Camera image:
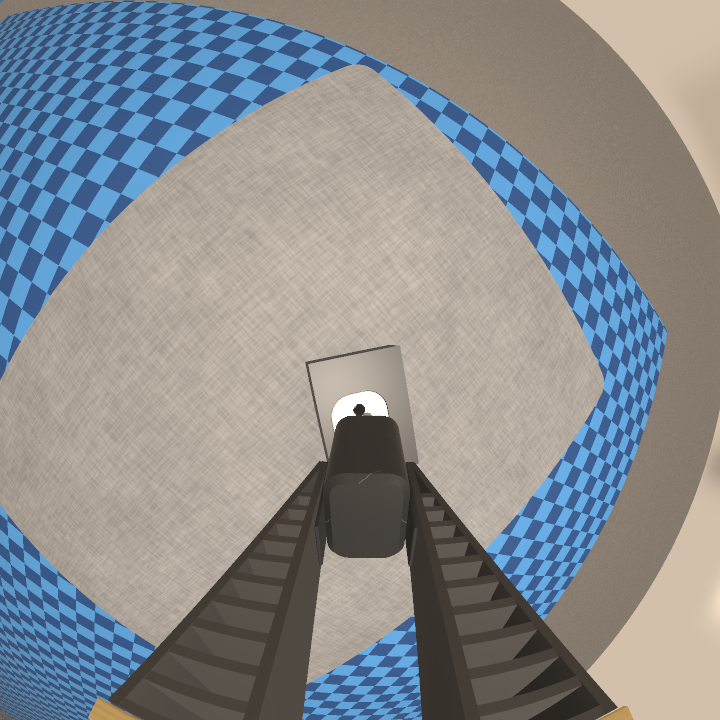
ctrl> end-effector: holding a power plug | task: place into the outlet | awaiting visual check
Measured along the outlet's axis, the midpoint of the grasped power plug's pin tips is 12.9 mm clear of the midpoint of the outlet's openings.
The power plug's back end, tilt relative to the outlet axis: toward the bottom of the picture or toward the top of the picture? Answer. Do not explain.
Down
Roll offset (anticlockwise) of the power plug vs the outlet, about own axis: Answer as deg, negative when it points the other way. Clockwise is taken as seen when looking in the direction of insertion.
-9
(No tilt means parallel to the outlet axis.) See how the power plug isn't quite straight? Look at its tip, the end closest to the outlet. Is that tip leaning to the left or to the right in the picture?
Right
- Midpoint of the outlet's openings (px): (362, 427)
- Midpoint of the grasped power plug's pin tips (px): (367, 434)
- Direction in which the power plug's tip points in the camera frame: [0.02, -0.26, 0.97]
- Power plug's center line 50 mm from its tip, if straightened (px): (407, 474)
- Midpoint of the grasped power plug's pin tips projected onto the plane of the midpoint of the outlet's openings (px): (360, 427)
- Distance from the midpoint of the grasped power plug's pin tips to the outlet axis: 1.2 mm
